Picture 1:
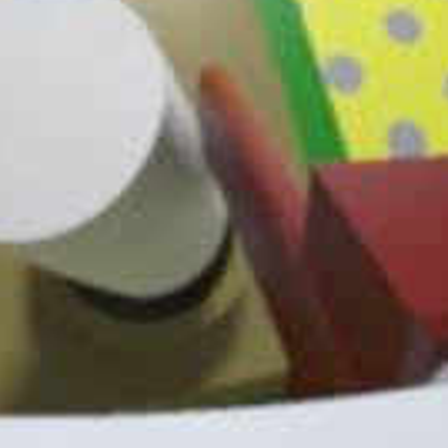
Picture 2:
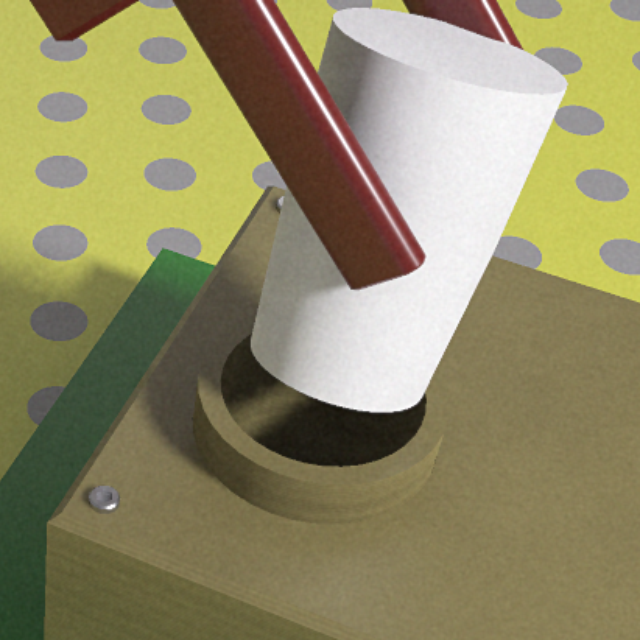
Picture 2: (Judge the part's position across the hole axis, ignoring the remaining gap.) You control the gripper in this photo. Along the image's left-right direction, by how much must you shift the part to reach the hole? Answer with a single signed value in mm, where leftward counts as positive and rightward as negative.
+1.0 mm
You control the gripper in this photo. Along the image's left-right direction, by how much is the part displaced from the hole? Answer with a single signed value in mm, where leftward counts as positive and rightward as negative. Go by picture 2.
-1.0 mm
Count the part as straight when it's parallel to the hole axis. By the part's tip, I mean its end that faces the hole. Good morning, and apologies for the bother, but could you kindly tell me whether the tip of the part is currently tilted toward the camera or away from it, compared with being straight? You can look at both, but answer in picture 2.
Toward
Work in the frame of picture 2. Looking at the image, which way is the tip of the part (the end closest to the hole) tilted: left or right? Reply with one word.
left
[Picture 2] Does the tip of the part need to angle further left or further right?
Further right
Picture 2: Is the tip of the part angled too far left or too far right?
Too far left
